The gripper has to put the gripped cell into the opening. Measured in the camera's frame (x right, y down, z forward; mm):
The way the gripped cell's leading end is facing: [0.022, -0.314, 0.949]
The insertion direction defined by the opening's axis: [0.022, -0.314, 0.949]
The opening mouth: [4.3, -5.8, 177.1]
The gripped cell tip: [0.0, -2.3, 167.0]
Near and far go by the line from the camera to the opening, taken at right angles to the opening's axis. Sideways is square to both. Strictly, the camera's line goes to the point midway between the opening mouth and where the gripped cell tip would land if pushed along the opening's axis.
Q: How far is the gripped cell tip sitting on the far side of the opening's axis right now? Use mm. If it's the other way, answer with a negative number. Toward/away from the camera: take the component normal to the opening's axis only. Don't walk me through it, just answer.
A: 0.3
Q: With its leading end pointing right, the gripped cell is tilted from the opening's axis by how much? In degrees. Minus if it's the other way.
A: 0
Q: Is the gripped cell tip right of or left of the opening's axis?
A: left
